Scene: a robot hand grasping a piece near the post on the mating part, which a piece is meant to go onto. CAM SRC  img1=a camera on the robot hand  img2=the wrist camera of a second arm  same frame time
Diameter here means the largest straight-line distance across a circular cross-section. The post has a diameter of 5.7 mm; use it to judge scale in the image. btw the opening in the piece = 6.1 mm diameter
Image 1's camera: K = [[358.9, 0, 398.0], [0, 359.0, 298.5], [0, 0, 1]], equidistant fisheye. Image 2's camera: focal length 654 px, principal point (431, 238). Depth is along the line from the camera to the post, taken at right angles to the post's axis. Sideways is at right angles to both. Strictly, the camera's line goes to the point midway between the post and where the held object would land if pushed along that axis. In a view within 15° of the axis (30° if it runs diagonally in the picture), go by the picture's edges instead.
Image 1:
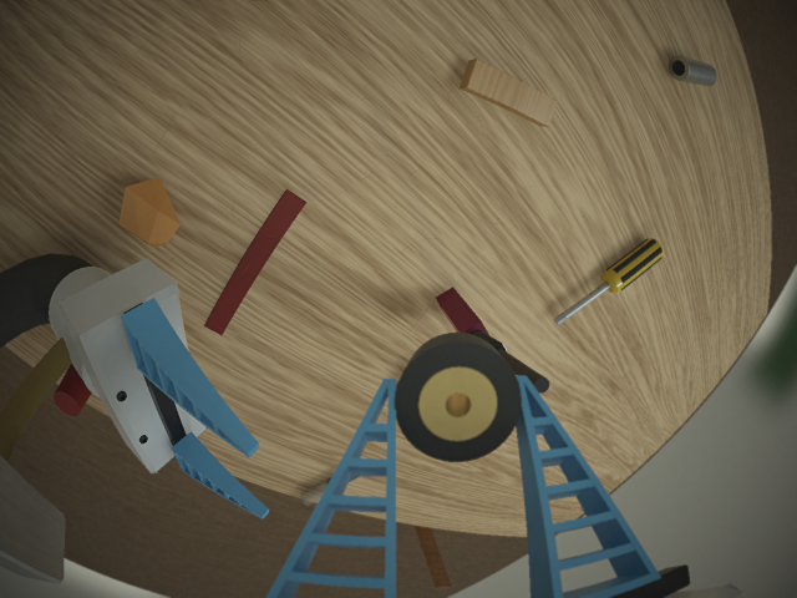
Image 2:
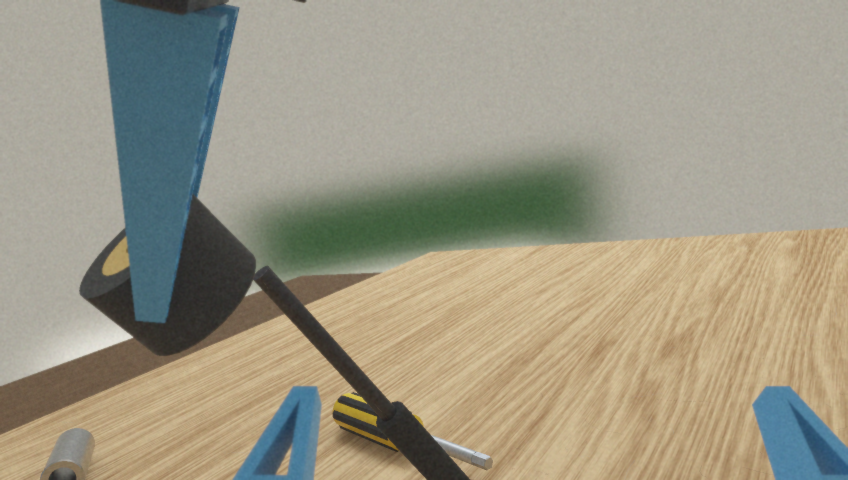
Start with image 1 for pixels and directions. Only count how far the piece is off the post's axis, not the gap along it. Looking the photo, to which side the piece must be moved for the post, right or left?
Right

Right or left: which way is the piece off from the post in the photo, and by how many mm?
Left, 32.4 mm

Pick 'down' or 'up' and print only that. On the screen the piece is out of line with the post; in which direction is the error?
up

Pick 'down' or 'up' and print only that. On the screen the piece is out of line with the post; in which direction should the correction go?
down
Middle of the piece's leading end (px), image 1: (455, 383)
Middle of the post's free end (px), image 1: (542, 385)
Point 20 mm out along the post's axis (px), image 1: (565, 402)
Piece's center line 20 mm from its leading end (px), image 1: (458, 404)
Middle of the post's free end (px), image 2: (260, 272)
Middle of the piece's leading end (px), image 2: (204, 302)
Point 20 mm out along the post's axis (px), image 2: (212, 220)
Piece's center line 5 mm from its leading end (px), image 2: (189, 288)
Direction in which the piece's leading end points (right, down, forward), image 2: [0.51, 0.68, 0.53]
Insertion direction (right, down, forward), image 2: [0.53, 0.73, 0.43]
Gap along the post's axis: 13.5 mm
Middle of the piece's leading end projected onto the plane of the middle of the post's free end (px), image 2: (243, 341)
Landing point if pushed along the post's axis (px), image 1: (450, 372)
